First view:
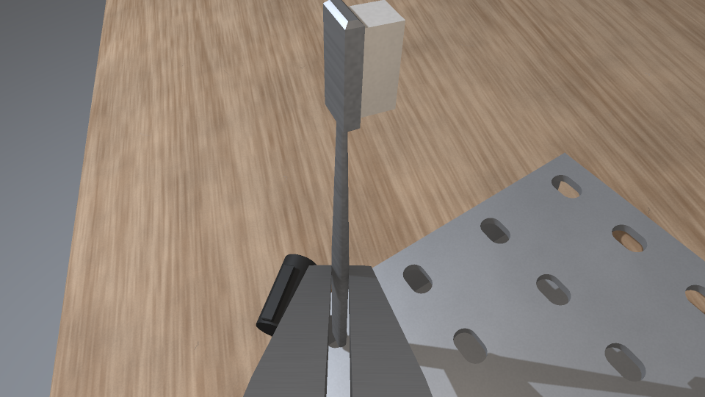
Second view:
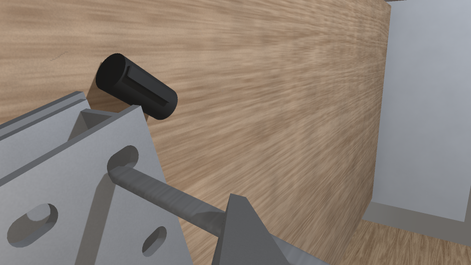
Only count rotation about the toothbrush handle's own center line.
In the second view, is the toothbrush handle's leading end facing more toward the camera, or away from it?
away
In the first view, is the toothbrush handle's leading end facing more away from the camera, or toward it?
away
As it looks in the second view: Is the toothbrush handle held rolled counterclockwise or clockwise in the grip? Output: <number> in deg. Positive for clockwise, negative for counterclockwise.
-23
